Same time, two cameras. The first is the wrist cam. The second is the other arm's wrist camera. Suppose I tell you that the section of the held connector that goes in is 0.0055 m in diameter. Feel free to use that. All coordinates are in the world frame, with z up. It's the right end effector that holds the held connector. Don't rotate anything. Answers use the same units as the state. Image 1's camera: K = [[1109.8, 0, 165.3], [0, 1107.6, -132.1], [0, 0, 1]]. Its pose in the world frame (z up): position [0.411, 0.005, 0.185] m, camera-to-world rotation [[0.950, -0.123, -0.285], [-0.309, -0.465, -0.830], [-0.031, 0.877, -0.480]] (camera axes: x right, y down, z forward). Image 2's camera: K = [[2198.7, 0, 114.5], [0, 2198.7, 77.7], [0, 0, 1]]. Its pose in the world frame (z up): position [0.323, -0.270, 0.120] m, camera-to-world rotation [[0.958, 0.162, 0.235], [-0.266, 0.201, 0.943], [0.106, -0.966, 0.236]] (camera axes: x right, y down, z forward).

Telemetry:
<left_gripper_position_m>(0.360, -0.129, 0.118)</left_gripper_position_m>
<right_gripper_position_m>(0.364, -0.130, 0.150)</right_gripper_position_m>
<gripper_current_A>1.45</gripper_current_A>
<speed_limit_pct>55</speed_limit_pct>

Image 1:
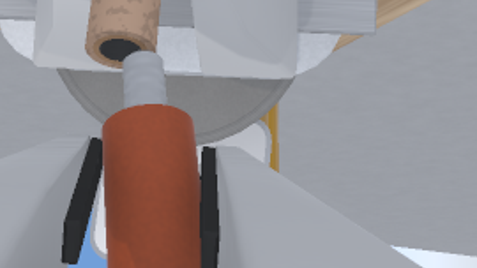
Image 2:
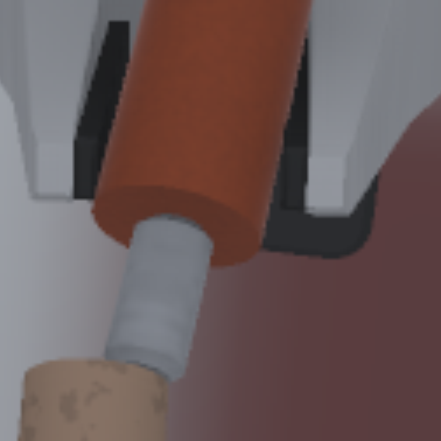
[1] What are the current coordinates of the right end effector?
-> (0.364, -0.130, 0.150)
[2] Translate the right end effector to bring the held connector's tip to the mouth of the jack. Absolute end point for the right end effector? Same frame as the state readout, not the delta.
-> (0.361, -0.128, 0.149)
